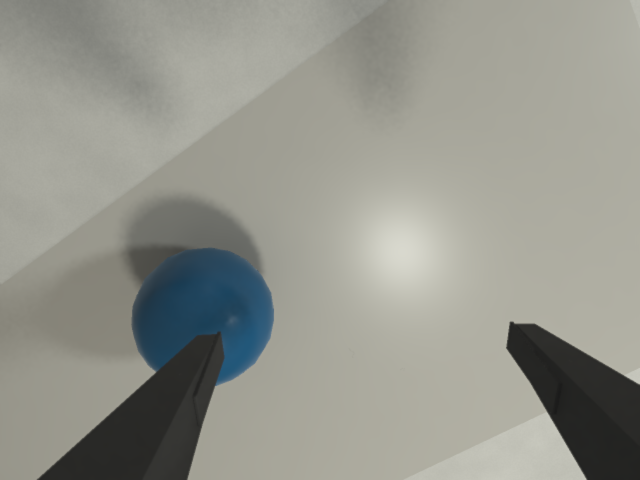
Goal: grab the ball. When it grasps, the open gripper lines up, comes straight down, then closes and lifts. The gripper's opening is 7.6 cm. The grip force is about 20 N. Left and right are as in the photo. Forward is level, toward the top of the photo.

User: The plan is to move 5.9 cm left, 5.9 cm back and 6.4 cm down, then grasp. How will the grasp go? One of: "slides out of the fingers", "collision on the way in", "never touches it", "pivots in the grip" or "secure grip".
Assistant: slides out of the fingers

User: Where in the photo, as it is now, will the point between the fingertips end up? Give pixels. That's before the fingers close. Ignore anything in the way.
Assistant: [216, 369]

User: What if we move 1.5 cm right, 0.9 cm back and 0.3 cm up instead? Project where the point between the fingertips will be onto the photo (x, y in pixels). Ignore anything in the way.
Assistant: [420, 372]

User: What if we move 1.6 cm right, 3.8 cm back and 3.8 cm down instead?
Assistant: [391, 366]

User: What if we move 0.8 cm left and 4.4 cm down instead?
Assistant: [330, 269]

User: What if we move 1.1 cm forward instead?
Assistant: [366, 302]

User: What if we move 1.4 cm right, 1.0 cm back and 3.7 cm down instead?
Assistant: [391, 303]

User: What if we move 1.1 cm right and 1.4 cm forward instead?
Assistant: [408, 294]

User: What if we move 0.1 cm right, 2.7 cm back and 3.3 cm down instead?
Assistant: [356, 351]
